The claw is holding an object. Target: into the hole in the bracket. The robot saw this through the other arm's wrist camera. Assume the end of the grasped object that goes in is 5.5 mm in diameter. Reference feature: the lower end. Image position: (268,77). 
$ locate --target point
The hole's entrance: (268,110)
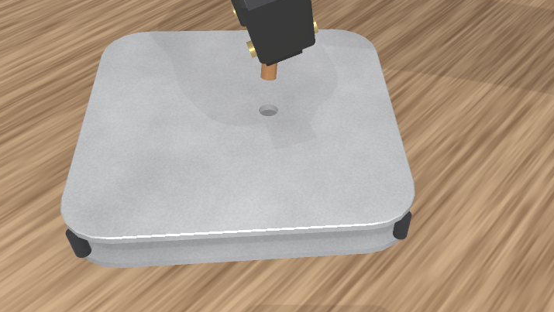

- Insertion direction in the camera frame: [-0.05, 0.66, 0.75]
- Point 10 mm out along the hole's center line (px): (267,88)
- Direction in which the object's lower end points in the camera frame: [-0.15, 0.79, 0.59]
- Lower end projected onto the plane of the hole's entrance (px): (269,108)

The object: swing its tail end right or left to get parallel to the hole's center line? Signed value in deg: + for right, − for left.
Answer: -7

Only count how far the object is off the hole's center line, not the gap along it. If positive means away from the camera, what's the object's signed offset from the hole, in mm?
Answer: +1 mm

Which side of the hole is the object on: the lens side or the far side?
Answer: the far side

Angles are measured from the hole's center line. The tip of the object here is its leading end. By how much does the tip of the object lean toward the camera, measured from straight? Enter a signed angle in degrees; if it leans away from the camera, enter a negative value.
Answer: 11°

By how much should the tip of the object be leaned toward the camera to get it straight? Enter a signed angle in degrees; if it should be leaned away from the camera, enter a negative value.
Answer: -11°
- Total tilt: 13°
